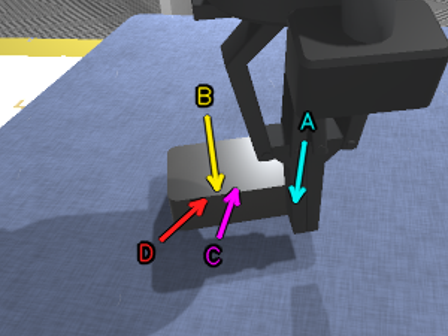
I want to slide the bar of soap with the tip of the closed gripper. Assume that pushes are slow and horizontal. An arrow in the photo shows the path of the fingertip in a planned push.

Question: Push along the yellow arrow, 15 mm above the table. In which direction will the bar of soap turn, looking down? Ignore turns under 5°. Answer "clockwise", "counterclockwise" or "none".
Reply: counterclockwise
